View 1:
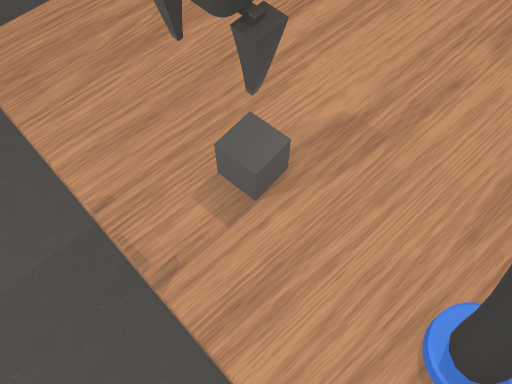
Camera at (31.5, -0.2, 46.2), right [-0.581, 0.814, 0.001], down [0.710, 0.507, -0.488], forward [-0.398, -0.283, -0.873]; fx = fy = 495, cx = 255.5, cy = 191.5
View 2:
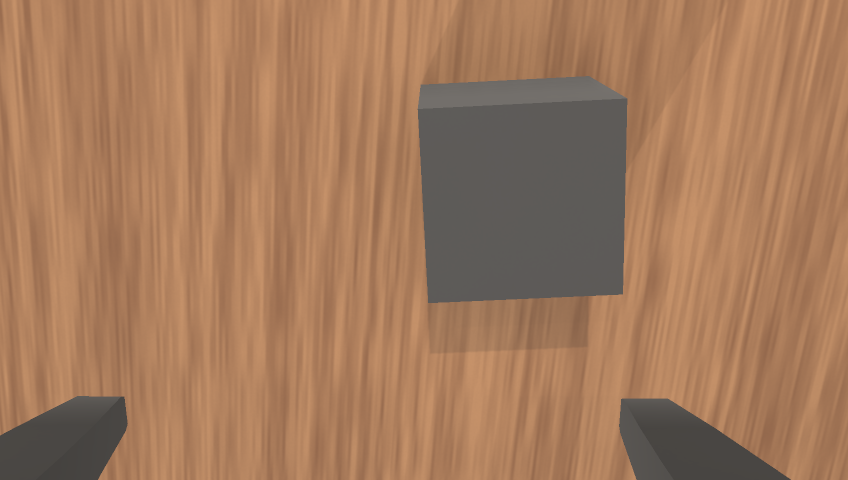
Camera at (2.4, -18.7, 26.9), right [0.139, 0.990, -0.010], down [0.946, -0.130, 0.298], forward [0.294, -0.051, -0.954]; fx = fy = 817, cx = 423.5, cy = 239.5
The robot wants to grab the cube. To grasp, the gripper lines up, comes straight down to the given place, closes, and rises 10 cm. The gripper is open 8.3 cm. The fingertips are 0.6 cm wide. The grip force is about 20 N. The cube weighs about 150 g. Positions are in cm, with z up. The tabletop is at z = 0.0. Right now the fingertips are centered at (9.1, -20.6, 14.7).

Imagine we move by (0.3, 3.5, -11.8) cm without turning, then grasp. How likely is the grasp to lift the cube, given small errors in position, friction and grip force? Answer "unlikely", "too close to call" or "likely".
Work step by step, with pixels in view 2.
Open fingertips: (378, 213) and (651, 213)
Their height above the table: 2.9 cm
Way in: clear.
The fingers overlap it by 2.5 cm from their tips.
Width at the pads: 5.5 cm
Once gripped, the pads press on it head-on.
Weight: about 150 g
Center of mass: (514, 181), 1.0 cm horizontally from the middle of where it's gripped
The pads can hold that.
Answer: likely

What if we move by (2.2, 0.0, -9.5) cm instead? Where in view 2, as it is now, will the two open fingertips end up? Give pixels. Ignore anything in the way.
(263, 315) and (553, 316)

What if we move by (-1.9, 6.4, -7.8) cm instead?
(468, 155) and (802, 156)
